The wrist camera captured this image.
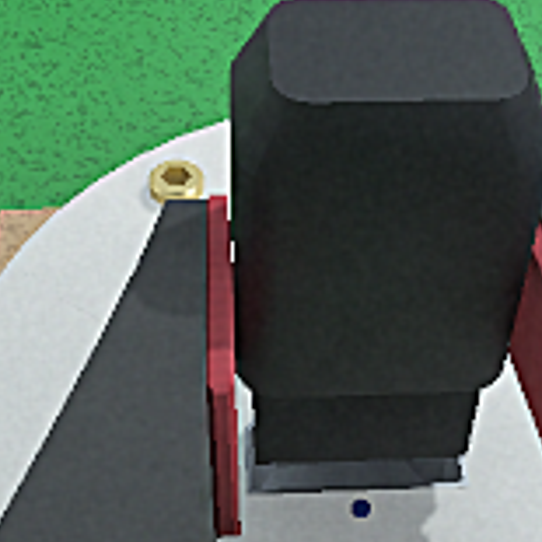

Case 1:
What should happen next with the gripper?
It's lined up and straight, so push it straight in.

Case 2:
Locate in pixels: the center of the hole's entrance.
[353, 437]

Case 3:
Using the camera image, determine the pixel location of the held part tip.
[355, 415]

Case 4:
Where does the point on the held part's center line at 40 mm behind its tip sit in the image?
[386, 123]

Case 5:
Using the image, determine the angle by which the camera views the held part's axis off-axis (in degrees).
36°

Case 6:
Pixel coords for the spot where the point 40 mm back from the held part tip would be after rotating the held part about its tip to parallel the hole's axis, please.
[386, 123]

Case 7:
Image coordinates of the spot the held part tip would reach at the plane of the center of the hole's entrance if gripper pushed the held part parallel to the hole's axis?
[353, 436]
